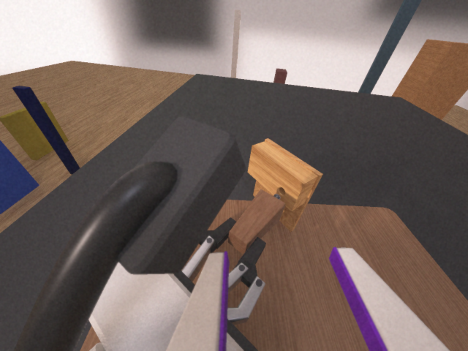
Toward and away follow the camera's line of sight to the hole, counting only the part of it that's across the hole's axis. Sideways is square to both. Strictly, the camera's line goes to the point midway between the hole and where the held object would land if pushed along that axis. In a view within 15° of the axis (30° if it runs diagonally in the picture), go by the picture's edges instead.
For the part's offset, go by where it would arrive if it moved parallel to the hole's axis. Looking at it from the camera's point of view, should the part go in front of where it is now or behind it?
behind
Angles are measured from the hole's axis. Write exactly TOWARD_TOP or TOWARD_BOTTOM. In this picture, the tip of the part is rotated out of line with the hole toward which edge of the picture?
TOWARD_TOP
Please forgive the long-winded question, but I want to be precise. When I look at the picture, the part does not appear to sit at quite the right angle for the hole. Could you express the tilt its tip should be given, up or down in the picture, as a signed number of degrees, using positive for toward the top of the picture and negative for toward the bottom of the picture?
-14°
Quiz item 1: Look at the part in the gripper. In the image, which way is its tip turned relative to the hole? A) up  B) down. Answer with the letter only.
A
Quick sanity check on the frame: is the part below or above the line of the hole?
Below
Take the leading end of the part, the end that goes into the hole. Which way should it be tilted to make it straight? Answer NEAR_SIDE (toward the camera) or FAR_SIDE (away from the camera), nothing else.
NEAR_SIDE
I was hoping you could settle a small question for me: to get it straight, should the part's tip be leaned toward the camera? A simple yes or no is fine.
Yes
